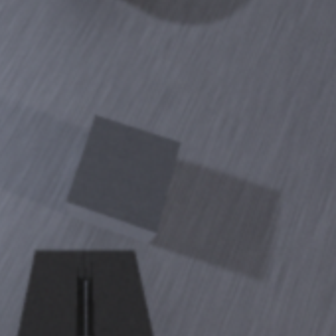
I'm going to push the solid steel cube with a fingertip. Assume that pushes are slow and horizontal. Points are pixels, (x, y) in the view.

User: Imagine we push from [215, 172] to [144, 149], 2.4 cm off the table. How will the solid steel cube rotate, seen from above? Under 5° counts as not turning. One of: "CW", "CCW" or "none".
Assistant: CCW
